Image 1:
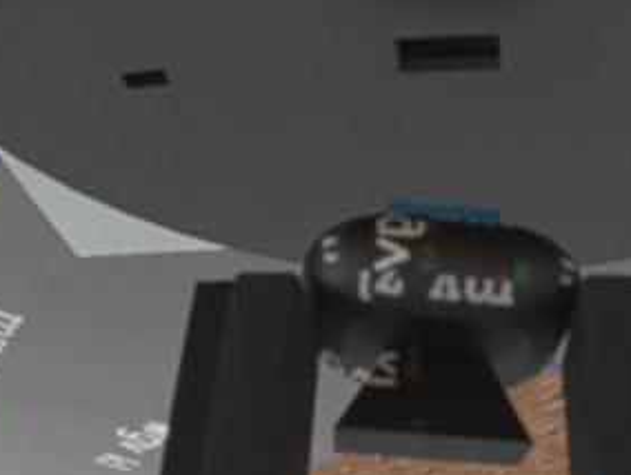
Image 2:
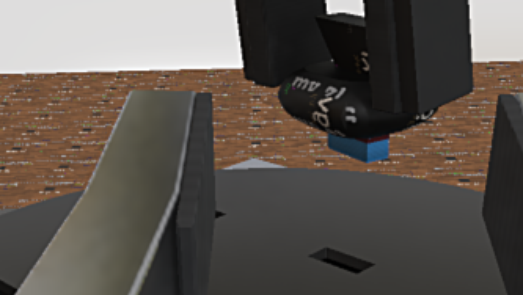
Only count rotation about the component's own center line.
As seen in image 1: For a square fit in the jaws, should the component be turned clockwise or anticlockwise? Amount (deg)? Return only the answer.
anticlockwise, 6°
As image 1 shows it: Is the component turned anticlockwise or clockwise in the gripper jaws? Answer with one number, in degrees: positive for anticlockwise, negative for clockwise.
-6
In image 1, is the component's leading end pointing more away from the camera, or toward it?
away
